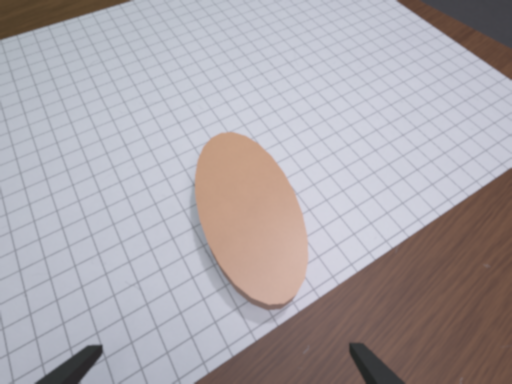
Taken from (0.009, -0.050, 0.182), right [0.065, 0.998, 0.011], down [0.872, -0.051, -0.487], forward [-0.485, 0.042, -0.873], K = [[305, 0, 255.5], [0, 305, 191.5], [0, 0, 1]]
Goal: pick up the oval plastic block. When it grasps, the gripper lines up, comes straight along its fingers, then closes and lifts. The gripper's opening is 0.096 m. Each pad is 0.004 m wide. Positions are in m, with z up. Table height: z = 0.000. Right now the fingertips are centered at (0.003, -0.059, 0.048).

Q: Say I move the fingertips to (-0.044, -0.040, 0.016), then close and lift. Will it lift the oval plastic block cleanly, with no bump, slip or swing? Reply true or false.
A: true

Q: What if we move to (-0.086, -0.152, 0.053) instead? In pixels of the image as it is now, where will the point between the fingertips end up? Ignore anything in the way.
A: (38, 163)

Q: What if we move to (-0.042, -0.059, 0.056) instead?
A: (223, 232)

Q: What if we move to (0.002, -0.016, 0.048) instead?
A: (334, 338)
